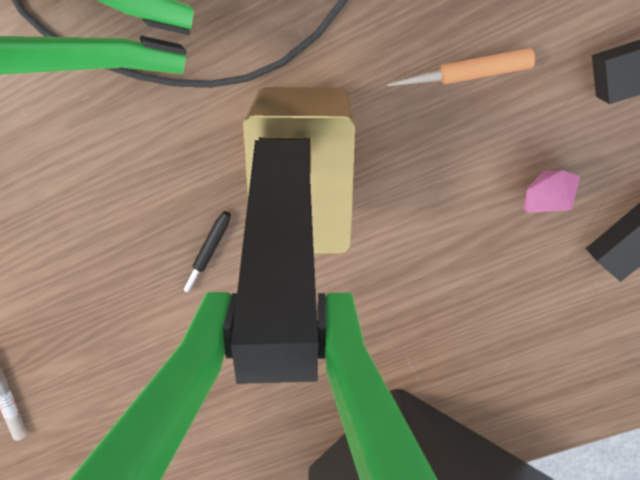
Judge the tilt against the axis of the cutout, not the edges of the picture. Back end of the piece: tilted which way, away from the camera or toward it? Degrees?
Away from the camera, 9°
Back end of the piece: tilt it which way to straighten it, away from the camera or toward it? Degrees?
Toward the camera, 9°
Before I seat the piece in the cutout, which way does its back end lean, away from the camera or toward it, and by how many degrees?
Away from the camera, by 9 degrees.
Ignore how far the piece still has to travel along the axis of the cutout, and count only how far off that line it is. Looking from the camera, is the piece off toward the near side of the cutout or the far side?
Near side
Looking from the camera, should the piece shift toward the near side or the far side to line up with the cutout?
Far side
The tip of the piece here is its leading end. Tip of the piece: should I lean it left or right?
Right.
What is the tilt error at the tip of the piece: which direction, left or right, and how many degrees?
Left, 5°
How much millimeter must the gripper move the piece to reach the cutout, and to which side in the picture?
1.0 mm to the right
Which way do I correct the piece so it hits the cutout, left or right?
right
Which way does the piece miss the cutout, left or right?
left
